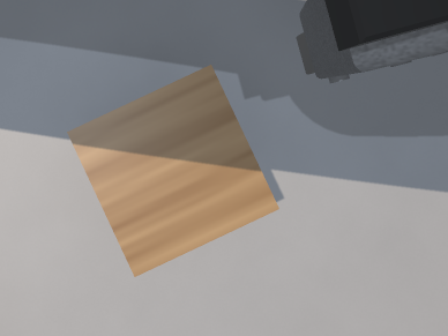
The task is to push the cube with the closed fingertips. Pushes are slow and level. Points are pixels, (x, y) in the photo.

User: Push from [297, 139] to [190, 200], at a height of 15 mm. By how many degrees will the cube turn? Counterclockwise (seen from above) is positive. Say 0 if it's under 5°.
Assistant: -39

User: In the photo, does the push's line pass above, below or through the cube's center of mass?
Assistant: Below it

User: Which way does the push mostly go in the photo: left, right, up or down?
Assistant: left
